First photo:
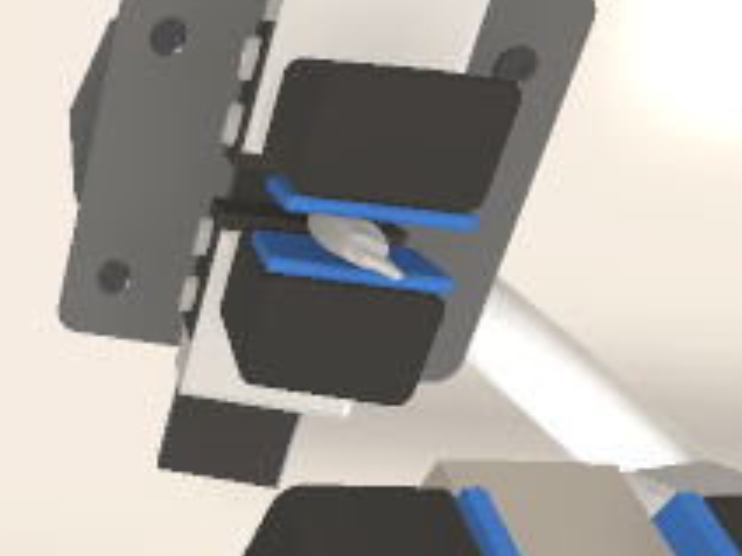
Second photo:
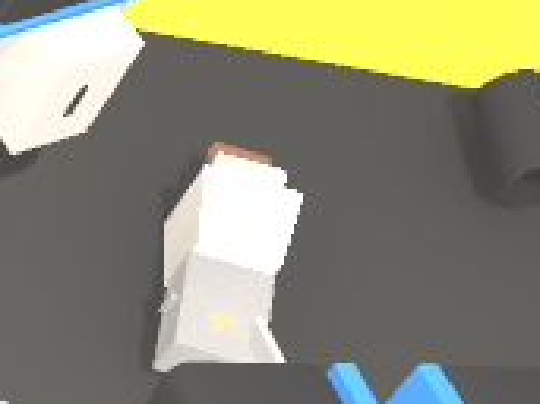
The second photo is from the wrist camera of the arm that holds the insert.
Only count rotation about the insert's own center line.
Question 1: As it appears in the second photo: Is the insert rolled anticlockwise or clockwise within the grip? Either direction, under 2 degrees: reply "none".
Anticlockwise

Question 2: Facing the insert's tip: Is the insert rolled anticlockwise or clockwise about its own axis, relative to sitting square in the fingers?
Clockwise
